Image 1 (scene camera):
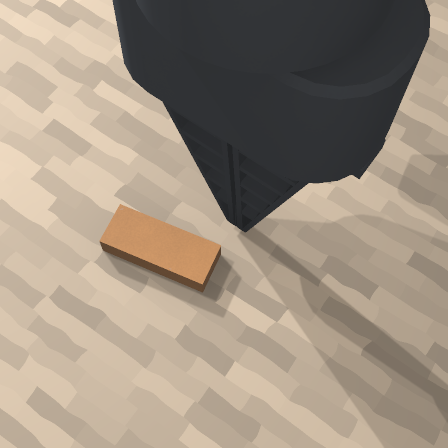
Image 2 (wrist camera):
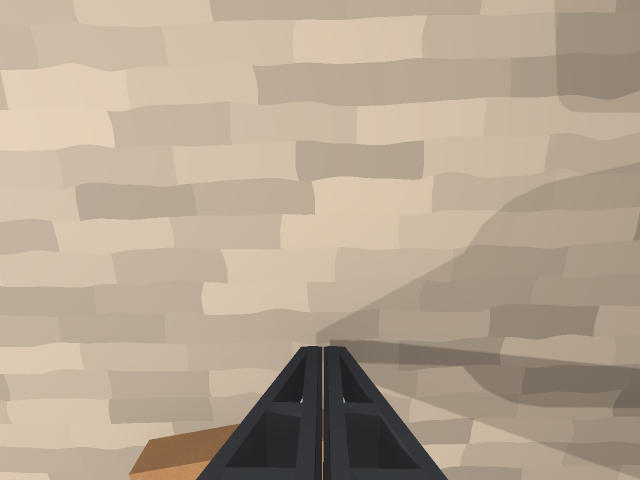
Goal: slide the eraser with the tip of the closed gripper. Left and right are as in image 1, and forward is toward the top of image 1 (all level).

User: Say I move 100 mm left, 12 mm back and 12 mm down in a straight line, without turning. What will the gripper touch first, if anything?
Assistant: The eraser
